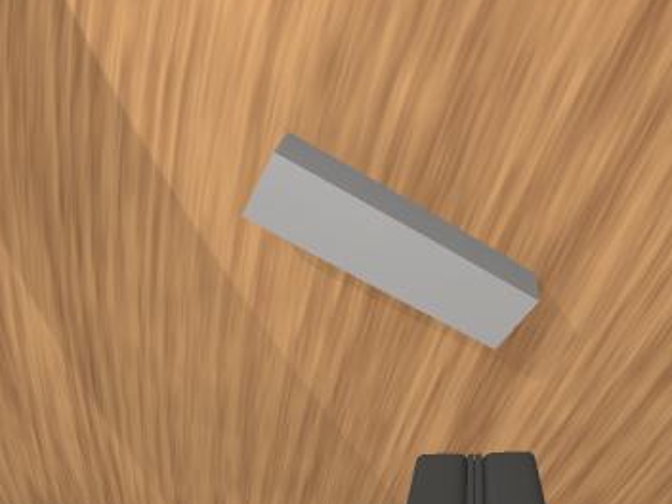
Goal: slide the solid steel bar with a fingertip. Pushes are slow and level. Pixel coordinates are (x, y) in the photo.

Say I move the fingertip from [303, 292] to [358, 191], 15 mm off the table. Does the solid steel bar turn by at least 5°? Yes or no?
Yes
